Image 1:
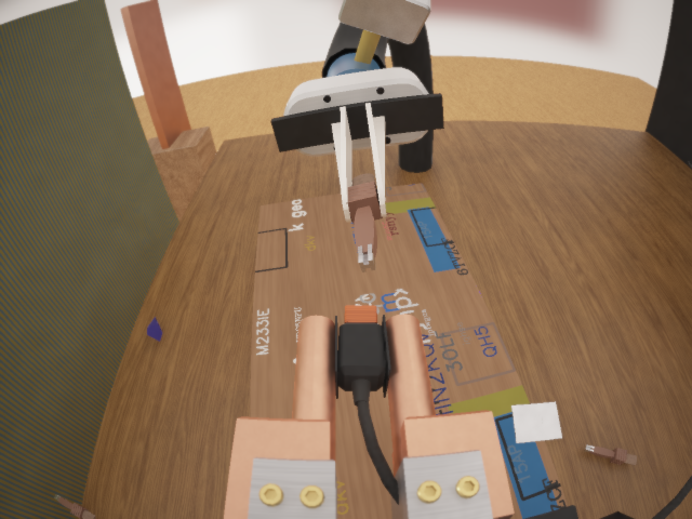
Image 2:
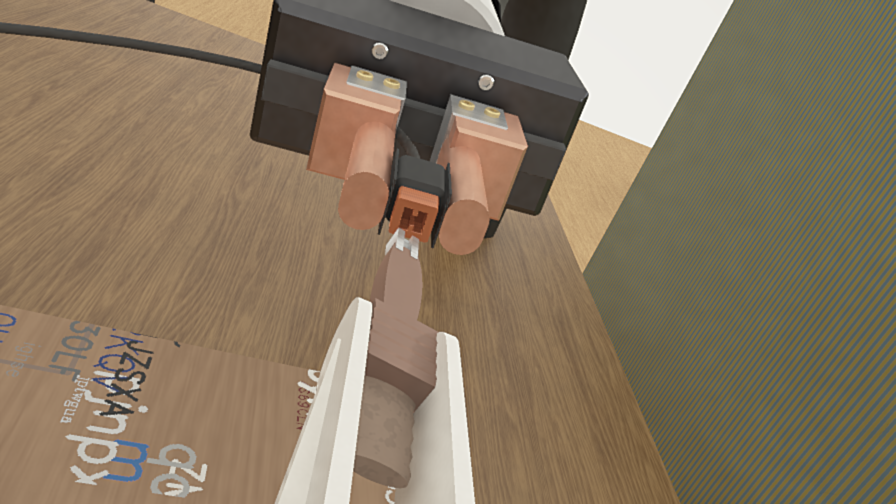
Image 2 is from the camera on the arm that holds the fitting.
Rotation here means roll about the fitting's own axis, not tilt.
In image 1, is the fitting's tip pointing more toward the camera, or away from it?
toward
